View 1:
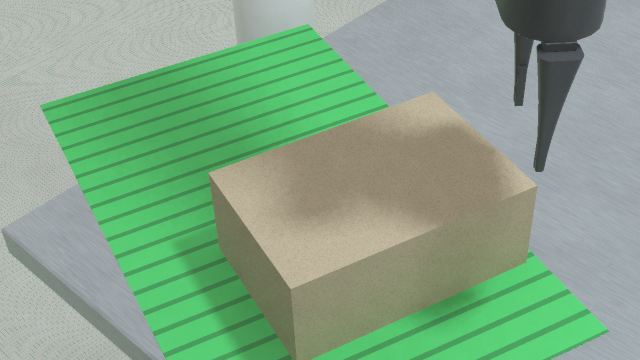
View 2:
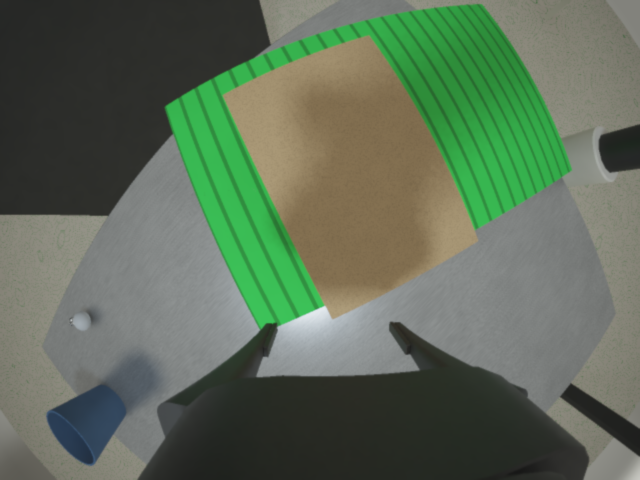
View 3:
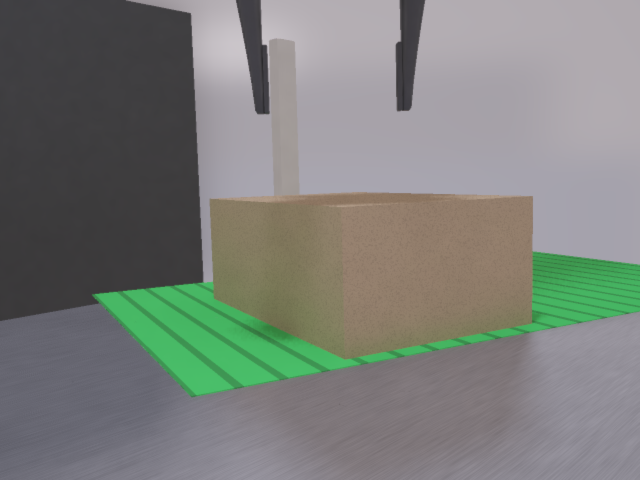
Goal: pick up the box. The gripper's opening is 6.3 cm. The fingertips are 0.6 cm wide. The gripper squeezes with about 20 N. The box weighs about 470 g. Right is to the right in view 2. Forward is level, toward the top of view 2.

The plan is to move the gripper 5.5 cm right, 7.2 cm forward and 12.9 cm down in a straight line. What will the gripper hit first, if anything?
The box
